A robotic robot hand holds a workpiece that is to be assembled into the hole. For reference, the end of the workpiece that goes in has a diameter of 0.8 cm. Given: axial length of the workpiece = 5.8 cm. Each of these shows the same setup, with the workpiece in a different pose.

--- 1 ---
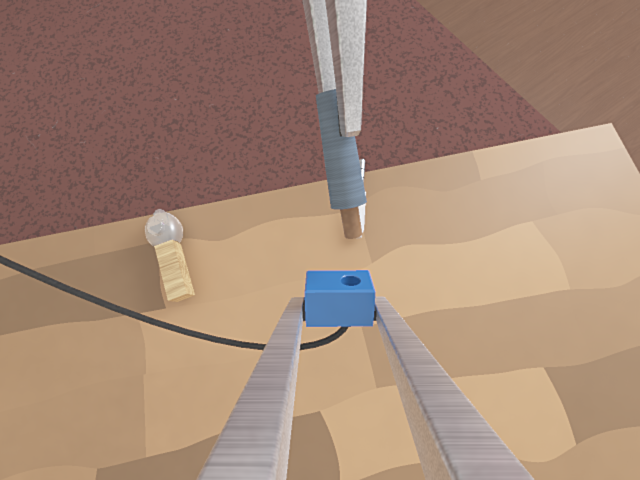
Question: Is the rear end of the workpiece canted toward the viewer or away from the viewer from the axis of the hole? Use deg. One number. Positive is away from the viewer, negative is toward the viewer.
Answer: 5
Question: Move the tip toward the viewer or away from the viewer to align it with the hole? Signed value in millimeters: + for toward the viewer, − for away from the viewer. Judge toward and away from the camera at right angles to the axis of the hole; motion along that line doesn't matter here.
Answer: 1.7
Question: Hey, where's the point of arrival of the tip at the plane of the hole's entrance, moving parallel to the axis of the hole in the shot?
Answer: (352, 278)

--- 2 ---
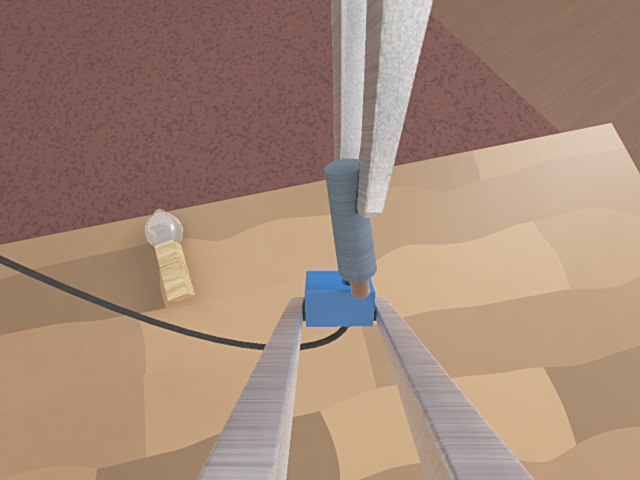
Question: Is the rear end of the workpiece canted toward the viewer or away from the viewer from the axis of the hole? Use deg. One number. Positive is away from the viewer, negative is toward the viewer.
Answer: -15
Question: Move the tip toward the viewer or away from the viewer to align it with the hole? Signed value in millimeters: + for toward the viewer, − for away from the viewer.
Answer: -10.9
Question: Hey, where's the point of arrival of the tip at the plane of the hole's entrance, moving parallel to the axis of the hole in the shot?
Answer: (360, 294)

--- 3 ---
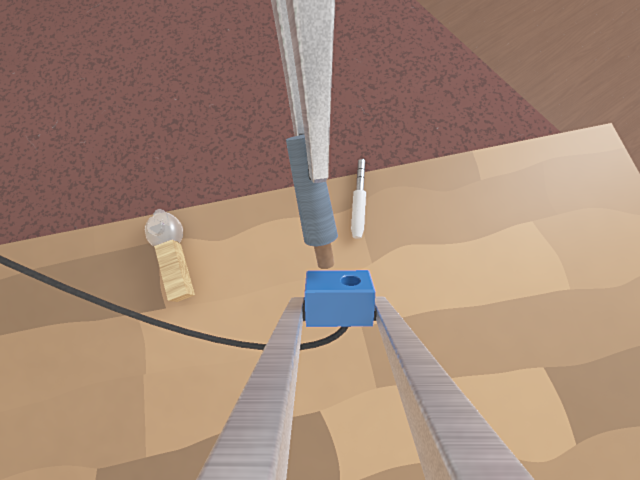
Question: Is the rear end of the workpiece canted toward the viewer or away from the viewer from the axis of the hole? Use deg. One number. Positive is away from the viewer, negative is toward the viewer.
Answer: -3
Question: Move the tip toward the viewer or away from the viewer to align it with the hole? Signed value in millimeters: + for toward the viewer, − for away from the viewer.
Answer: 2.8
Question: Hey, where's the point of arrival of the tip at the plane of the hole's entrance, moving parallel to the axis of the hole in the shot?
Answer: (326, 276)
